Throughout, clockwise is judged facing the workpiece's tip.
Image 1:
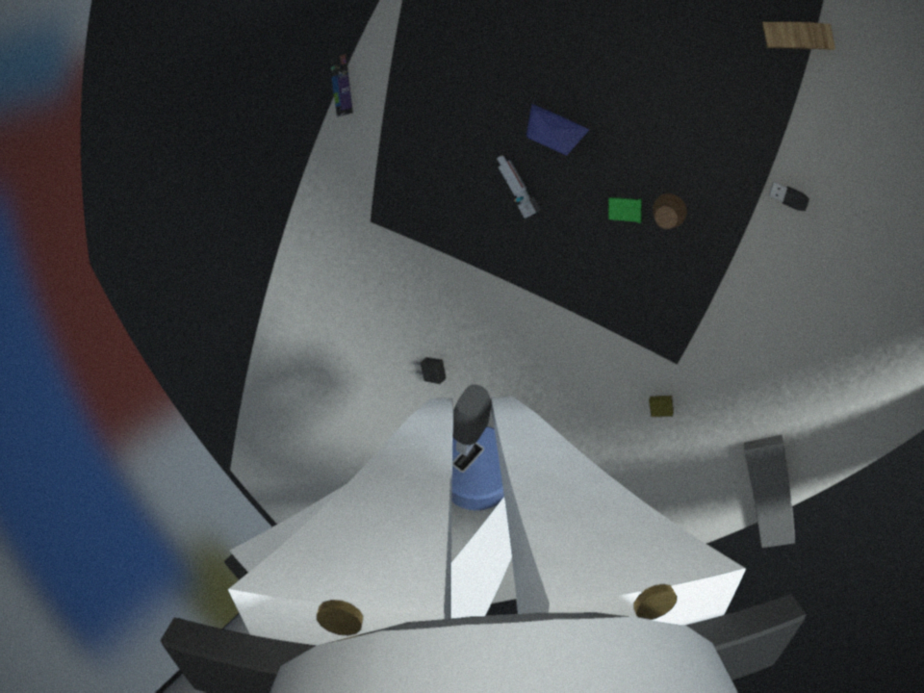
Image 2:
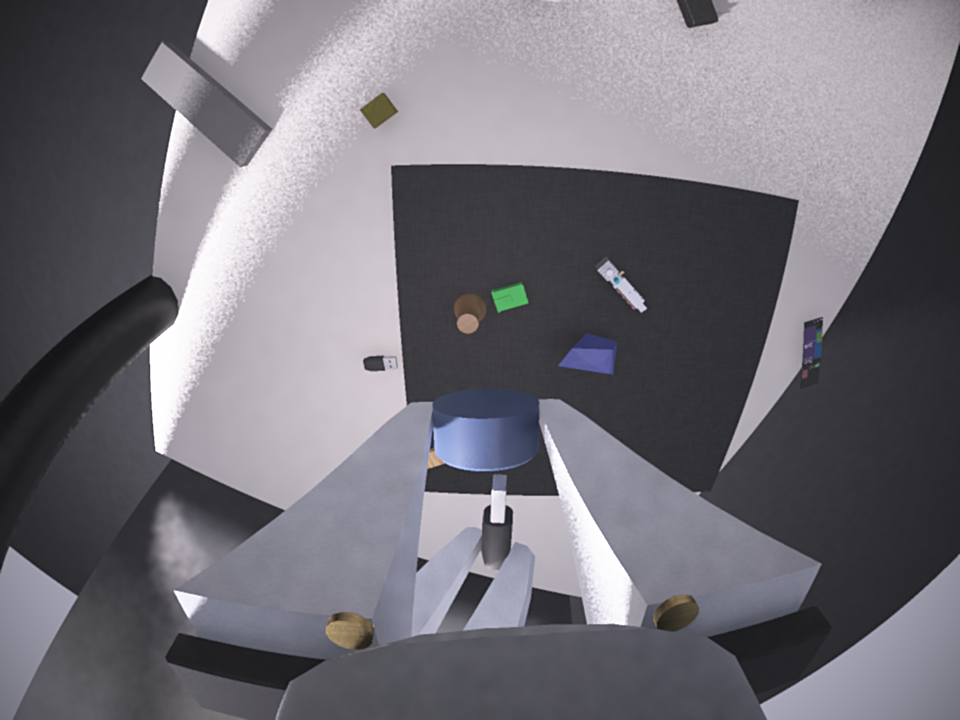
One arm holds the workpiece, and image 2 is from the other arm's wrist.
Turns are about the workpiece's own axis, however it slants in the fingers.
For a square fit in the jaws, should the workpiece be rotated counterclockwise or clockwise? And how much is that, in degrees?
31 deg clockwise
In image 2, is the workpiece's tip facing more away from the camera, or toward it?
Toward
